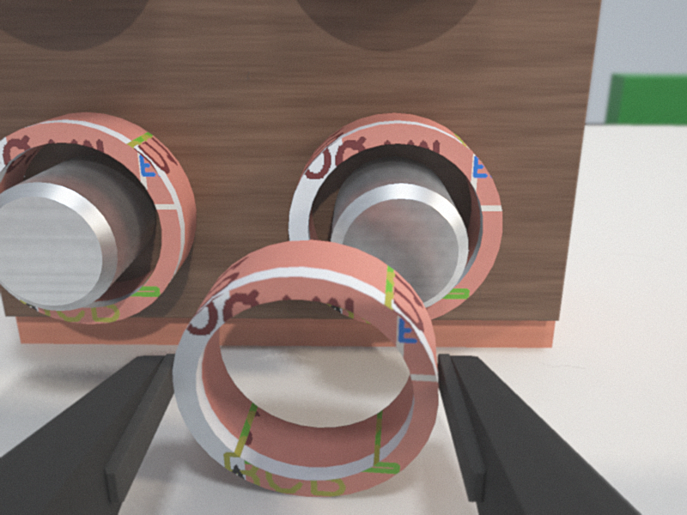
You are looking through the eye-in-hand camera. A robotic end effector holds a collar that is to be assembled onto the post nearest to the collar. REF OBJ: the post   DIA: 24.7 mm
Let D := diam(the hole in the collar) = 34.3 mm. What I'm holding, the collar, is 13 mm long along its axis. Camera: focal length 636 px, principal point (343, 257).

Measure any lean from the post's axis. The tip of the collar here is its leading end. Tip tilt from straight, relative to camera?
3.9° toward the camera.

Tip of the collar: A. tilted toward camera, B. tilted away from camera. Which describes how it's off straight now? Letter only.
A

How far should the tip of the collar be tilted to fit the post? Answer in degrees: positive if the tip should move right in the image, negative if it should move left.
-4.6°

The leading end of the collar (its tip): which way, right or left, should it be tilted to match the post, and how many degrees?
Left, 4.6°

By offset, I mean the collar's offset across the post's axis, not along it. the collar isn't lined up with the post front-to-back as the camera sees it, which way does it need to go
forward, toward the camera

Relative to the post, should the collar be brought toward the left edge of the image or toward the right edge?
It should be brought toward the right edge.
